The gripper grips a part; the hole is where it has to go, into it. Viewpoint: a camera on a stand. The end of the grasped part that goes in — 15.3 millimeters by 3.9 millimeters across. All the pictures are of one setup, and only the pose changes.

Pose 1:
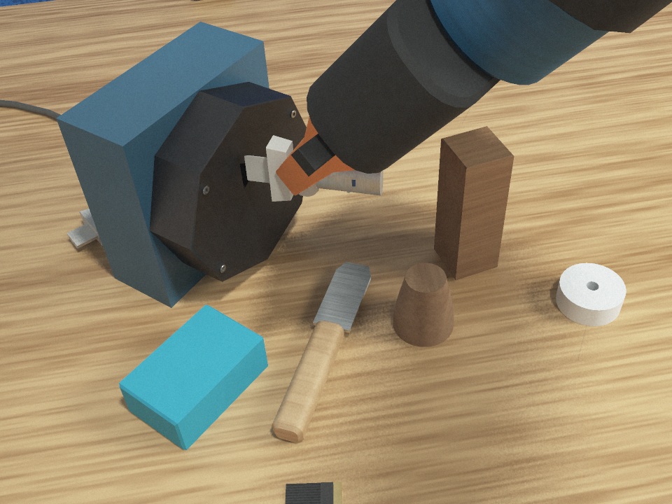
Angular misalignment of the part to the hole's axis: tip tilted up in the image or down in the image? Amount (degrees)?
down, 14°
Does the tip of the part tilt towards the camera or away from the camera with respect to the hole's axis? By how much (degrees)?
towards, 13°
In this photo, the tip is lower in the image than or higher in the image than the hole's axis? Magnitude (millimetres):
higher, 4 mm
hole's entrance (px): (244, 174)
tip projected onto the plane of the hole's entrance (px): (242, 164)
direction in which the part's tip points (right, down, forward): [-0.97, -0.13, 0.21]

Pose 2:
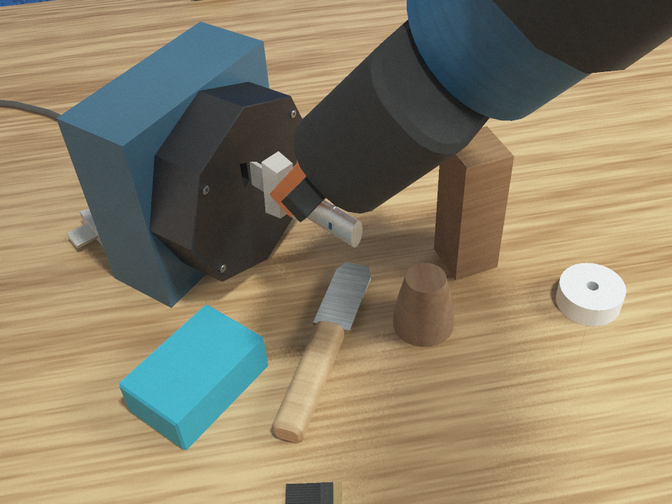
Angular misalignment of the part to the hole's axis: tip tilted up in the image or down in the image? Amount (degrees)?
up, 8°
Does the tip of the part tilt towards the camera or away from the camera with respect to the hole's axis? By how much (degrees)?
away, 5°
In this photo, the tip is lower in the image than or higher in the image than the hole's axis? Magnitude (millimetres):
higher, 3 mm
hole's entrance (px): (244, 174)
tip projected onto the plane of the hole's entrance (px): (243, 167)
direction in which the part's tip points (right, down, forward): [-0.74, -0.47, 0.47]

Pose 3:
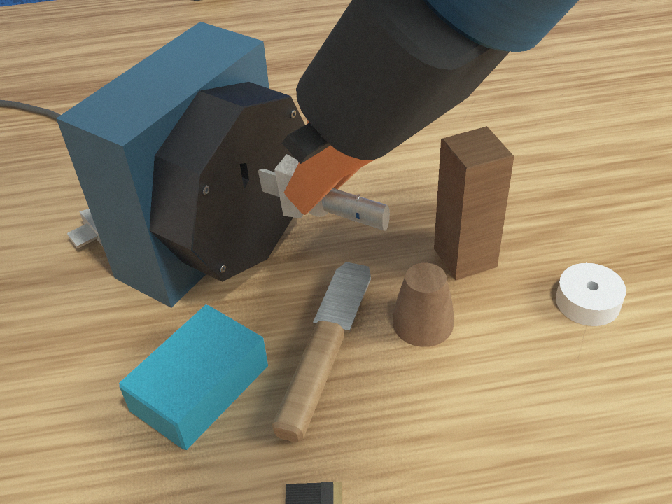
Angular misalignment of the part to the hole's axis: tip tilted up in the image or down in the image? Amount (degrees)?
down, 4°
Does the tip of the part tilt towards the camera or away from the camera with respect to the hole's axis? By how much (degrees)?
towards, 4°
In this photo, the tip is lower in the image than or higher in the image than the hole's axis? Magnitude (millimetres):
higher, 1 mm
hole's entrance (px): (244, 174)
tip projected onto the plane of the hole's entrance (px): (244, 171)
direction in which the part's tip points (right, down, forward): [-0.88, -0.31, 0.36]

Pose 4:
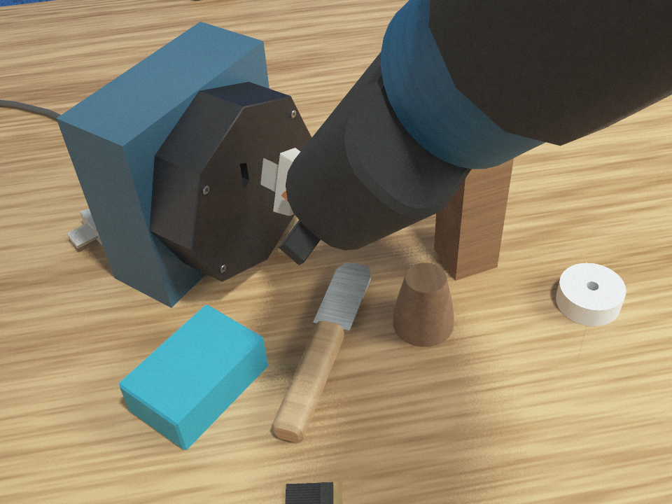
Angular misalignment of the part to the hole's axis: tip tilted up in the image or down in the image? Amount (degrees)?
up, 4°
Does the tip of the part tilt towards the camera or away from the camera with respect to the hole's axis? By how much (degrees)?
away, 4°
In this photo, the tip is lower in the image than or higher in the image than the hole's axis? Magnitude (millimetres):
higher, 6 mm
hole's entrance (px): (244, 174)
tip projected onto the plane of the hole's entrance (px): (250, 164)
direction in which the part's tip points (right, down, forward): [-0.78, -0.41, 0.47]

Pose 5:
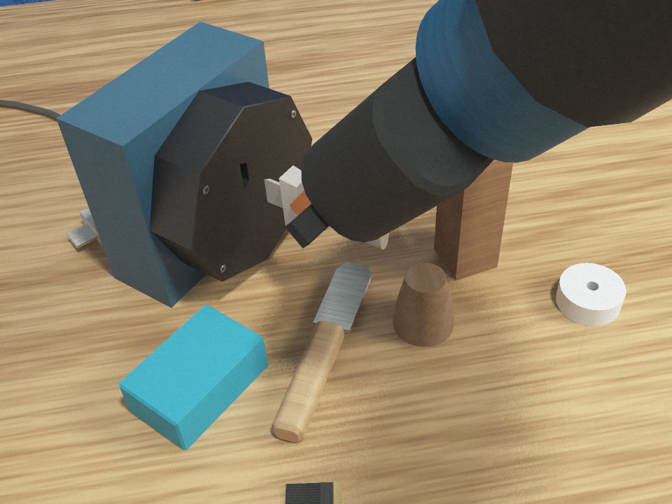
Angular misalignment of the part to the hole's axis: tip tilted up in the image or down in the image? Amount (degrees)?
0°
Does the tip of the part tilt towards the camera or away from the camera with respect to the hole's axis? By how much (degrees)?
away, 1°
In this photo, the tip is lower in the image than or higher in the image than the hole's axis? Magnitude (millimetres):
lower, 2 mm
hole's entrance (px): (244, 174)
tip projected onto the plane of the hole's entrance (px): (245, 179)
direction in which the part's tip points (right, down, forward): [-0.83, -0.36, 0.43]

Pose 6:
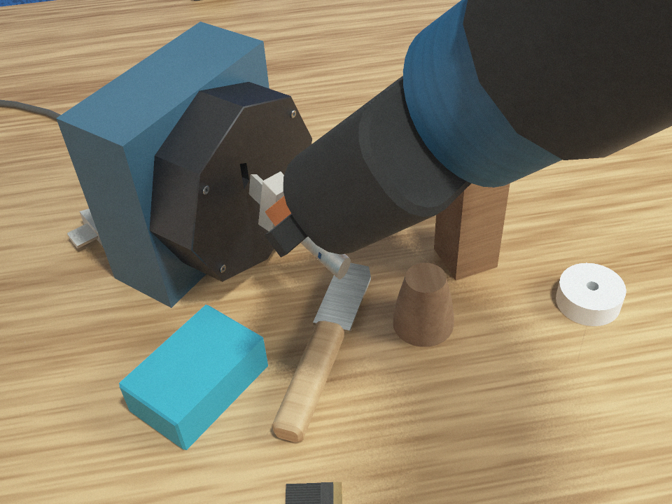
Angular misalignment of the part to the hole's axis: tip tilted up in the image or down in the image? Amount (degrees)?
up, 18°
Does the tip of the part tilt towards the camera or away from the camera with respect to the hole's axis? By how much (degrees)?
0°
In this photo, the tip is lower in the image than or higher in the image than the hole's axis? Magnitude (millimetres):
lower, 3 mm
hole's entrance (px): (244, 174)
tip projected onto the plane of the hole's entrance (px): (245, 179)
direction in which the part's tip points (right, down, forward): [-0.67, -0.63, 0.38]

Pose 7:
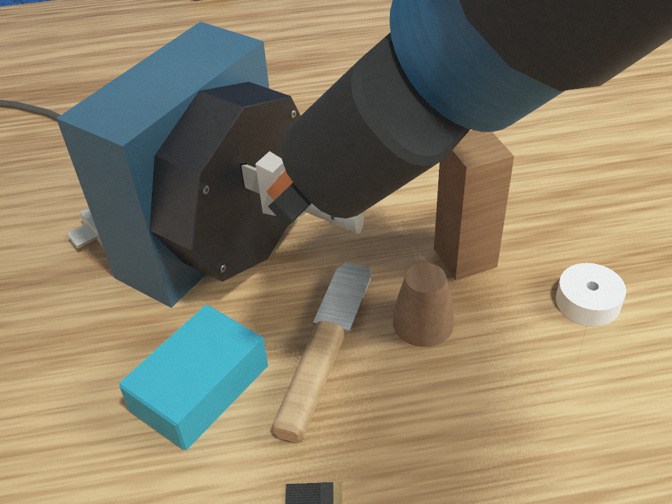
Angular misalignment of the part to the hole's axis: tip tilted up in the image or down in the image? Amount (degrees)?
0°
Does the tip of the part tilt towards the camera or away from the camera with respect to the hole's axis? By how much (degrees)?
0°
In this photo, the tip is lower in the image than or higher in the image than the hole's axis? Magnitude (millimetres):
0 mm
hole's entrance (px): (244, 174)
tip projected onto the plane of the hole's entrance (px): (244, 174)
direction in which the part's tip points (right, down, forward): [-0.84, -0.36, 0.41]
